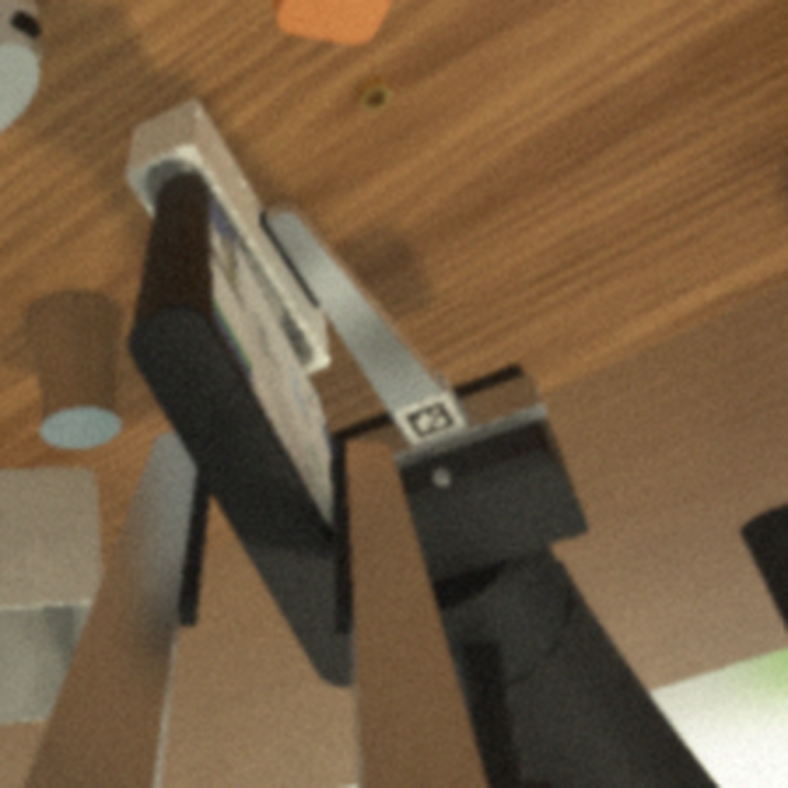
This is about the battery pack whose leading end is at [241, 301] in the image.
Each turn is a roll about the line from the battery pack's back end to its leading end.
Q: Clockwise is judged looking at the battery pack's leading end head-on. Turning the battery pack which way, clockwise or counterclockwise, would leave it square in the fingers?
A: Counterclockwise
